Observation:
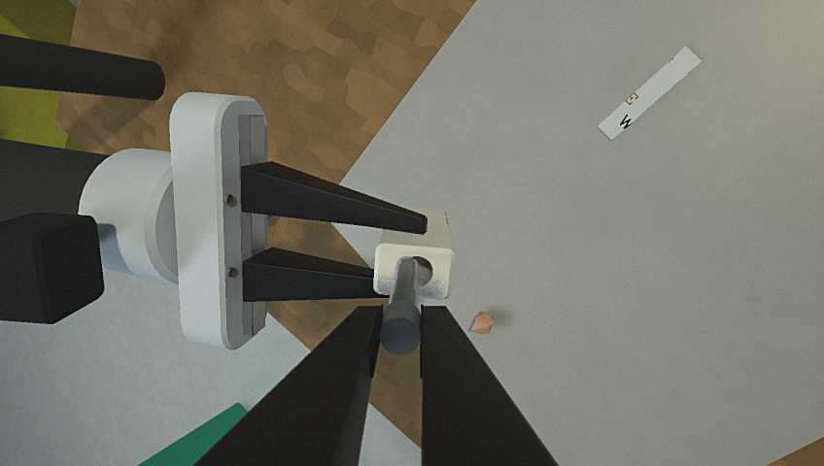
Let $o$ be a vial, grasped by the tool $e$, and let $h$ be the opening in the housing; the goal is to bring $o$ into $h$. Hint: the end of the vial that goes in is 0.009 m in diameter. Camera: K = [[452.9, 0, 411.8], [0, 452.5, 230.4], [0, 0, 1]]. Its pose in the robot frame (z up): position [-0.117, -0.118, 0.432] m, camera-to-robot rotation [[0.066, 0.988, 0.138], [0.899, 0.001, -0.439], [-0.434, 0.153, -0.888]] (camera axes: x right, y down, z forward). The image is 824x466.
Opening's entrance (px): [416, 271]
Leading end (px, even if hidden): [407, 266]
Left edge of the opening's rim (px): [400, 270]
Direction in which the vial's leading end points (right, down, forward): [0.02, -0.25, 0.97]
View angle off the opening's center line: 20.2°
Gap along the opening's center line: 2.3 mm
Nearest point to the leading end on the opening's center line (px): [416, 273]
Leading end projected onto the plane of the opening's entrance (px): [407, 264]
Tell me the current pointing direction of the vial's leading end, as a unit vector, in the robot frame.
[-0.11, -0.41, -0.91]
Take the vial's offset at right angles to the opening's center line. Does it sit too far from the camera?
No.
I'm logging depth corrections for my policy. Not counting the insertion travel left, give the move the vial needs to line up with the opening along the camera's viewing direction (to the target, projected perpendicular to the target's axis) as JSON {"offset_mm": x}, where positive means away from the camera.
{"offset_mm": 2.6}
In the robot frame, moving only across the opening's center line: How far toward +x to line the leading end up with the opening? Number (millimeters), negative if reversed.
3.1
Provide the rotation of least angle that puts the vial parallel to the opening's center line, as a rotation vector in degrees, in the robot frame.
[0, 1, 0]
